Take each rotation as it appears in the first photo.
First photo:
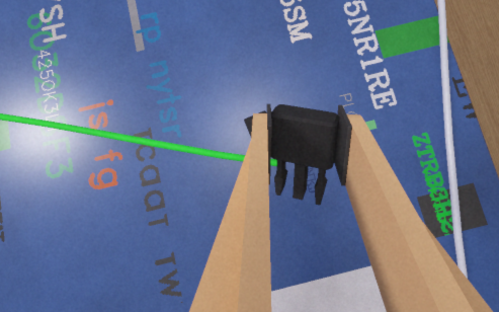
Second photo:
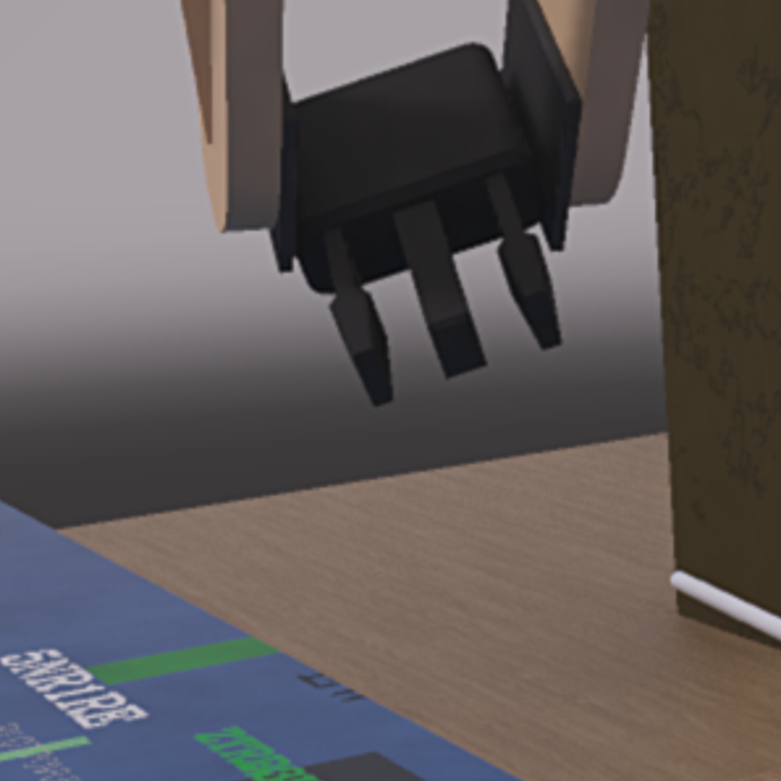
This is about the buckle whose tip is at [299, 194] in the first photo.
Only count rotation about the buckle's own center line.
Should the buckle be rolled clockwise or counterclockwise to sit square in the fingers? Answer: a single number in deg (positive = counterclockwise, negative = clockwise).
18.7
